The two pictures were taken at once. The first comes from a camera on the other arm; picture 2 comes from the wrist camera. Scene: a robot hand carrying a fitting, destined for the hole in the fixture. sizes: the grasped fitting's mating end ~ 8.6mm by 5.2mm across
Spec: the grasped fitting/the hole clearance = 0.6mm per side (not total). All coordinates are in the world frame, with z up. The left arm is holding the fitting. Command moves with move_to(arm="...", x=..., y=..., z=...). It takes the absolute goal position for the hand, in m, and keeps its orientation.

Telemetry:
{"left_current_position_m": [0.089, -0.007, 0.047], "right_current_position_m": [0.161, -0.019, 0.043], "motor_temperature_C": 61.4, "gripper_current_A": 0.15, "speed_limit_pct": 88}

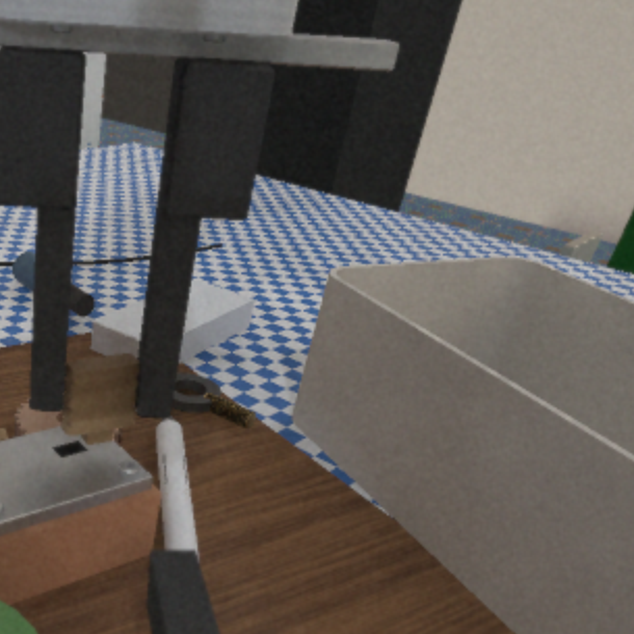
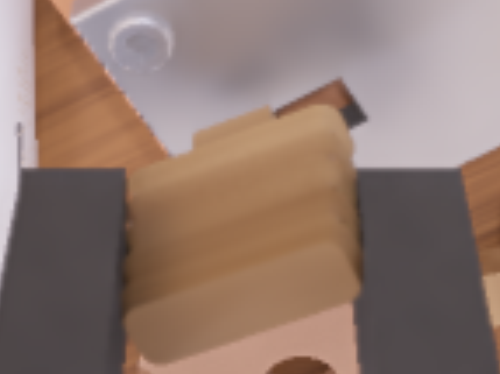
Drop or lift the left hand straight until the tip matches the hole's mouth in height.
move_to(arm="left", x=0.089, y=-0.007, z=0.042)

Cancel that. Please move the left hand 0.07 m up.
move_to(arm="left", x=0.089, y=-0.007, z=0.117)

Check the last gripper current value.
0.15 A
